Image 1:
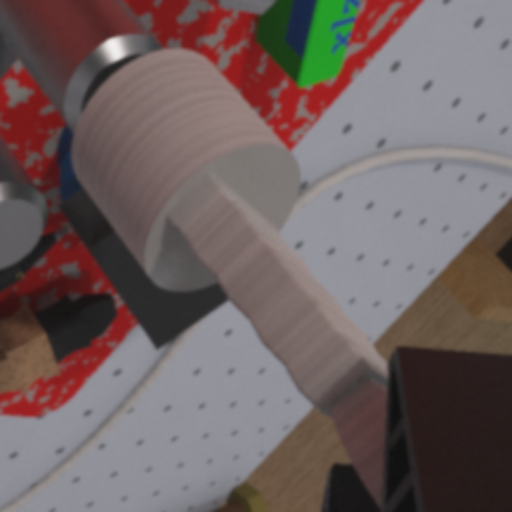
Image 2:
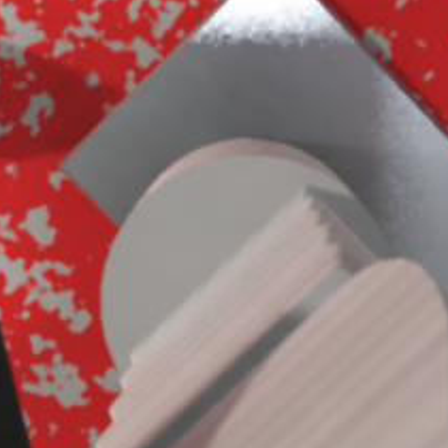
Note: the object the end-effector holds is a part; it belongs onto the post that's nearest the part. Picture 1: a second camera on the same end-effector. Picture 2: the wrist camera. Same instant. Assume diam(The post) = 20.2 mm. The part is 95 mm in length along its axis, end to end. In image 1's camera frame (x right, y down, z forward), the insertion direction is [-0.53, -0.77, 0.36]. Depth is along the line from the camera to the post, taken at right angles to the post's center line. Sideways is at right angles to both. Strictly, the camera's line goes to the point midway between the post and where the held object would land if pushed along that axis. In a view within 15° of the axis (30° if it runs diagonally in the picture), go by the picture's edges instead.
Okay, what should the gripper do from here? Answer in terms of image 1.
It's lined up and straight, so guide it straight on.
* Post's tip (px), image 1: (124, 99)
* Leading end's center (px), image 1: (148, 128)
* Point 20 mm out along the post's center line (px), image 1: (187, 178)
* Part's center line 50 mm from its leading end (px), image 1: (328, 351)
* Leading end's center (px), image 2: (248, 261)
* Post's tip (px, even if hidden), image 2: (247, 250)
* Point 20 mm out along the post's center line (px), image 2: (249, 283)
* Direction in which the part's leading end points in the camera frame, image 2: [0.00, -0.15, 0.99]
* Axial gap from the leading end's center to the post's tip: 7.7 mm
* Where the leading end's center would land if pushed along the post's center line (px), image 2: (247, 250)
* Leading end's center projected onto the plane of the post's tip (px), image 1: (125, 99)
